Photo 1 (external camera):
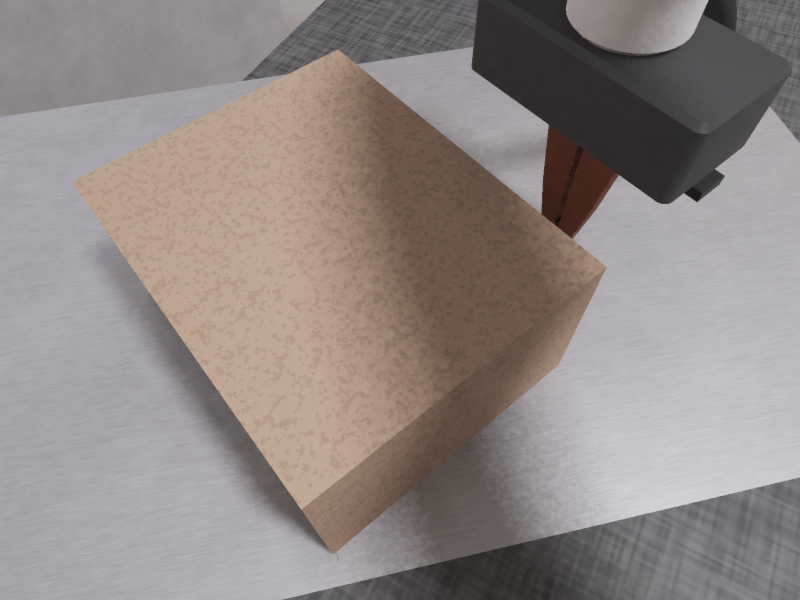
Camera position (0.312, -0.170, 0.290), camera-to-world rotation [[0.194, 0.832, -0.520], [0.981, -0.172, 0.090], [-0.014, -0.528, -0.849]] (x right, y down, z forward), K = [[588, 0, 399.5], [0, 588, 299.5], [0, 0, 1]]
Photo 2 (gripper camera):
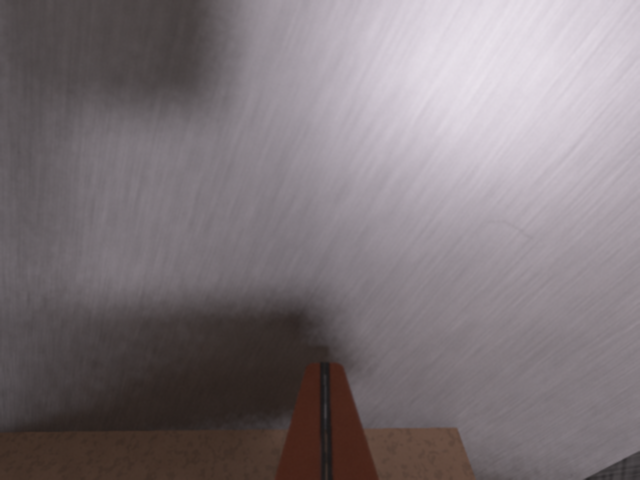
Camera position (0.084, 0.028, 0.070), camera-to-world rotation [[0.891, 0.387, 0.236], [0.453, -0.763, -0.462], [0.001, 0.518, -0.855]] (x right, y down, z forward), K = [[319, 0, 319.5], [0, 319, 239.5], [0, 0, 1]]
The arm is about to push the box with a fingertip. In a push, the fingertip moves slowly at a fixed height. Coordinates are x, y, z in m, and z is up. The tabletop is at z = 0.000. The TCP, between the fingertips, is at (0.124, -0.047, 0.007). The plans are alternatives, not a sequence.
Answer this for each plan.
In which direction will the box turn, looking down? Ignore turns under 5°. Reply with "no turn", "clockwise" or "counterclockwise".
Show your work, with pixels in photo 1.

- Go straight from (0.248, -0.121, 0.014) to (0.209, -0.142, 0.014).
Center of mass: (335, 281)
Path: (484, 481) to (424, 412)
Looking along the push, its line passes 0.002 m left of the center of mass.
That leaves almost no lever to turn it.
Answer: no turn

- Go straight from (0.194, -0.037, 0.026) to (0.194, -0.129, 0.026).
Center of mass: (335, 281)
Path: (621, 336) to (443, 369)
Looking along the push, its line passes 0.049 m left of the center of mass.
Pushing on the left turns it clockwise.
Answer: clockwise

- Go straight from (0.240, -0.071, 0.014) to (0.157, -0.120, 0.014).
Center of mass: (335, 281)
Path: (581, 443) to (443, 314)
Looking along the push, its line passes 0.041 m right of the center of mass.
Pushing on the right turns it counterclockwise.
Answer: counterclockwise

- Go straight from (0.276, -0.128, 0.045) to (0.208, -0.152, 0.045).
Center of mass: (335, 281)
Path: (495, 534) to (402, 388)
The line of the push goes through the center of mass.
That leaves almost no lever to turn it.
Answer: no turn

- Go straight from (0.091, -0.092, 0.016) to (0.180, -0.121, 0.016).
Center of mass: (335, 281)
Path: (463, 213) to (450, 352)
Looking along the push, its line passes 0.061 m left of the center of mass.
Pushing on the left turns it clockwise.
Answer: clockwise

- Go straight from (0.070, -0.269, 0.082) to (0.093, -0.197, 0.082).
Center of mass: (335, 281)
Path: (118, 151) to (266, 162)
Looking along the push, its line passes 0.042 m left of the center of mass.
Pushing on the left turns it clockwise.
Answer: clockwise

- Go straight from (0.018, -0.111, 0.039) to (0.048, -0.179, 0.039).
Center of mass: (335, 281)
Path: (407, 107) to (305, 156)
Looking along the push, its line passes 0.091 m right of the center of mass.
Pushing on the right turns it counterclockwise.
Answer: counterclockwise

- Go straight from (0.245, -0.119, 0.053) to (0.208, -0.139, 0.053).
Center of mass: (335, 281)
Path: (498, 447) to (431, 376)
Looking along the push, its line passes 0.001 m right of the center of mass.
That leaves almost no lever to turn it.
Answer: no turn
